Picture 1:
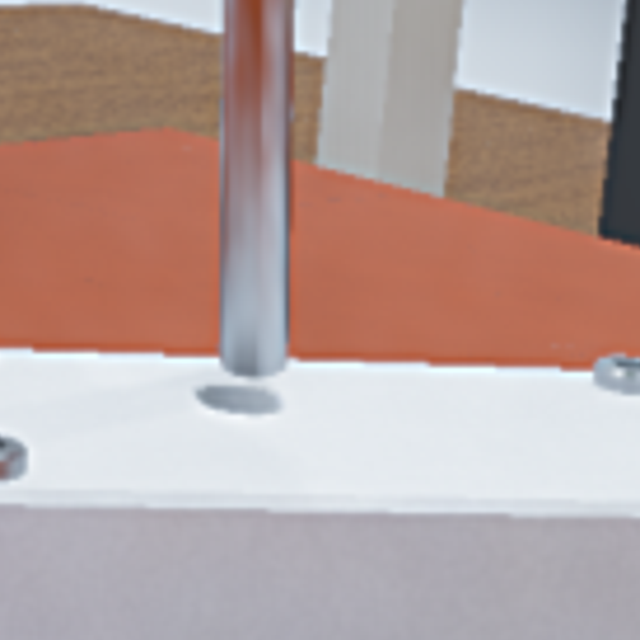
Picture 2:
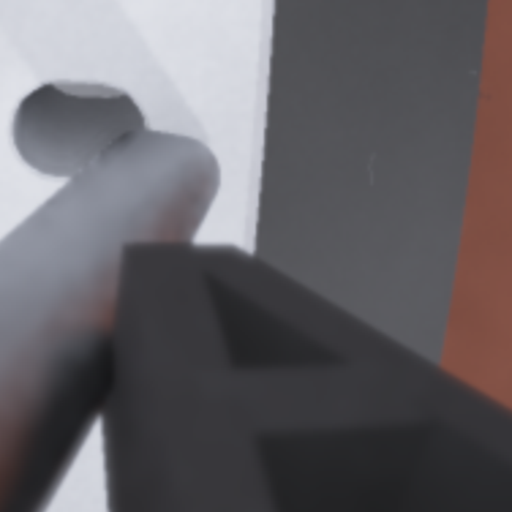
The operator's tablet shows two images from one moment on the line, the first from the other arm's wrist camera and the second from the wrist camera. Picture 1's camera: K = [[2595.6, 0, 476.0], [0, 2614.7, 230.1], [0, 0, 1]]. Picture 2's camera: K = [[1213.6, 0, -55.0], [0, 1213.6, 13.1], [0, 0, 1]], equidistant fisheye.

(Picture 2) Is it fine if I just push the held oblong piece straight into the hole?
No. Swing the held oblong piece's rear end 10° to the right and 6° further from the camera, pivoting on its tip. Twist it 5° anticlockwise, as seen from its rear end. Move the held oblong piece 6.4 mm to the left and 1.9 mm nearer to the camera. Then slide it straight in.

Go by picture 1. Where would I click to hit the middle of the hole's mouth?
(239, 397)

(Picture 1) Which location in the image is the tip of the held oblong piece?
(253, 357)

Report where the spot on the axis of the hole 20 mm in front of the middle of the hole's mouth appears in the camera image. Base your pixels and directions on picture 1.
(260, 175)

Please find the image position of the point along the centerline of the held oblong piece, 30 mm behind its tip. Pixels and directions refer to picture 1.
(257, 41)

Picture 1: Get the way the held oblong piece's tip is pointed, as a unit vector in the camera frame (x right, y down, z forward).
[-0.05, 0.92, 0.38]

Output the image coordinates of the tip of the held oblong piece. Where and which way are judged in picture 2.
(161, 173)

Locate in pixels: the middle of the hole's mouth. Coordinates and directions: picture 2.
(78, 132)

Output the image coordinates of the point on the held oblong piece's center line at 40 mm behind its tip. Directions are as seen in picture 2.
(11, 358)

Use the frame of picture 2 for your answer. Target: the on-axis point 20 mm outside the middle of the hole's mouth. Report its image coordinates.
(57, 227)

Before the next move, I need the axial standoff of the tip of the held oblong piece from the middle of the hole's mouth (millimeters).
2.1 mm

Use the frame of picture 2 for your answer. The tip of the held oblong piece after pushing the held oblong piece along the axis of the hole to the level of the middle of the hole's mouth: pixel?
(161, 165)

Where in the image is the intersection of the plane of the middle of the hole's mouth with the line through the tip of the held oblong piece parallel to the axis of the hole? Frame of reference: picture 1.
(251, 378)
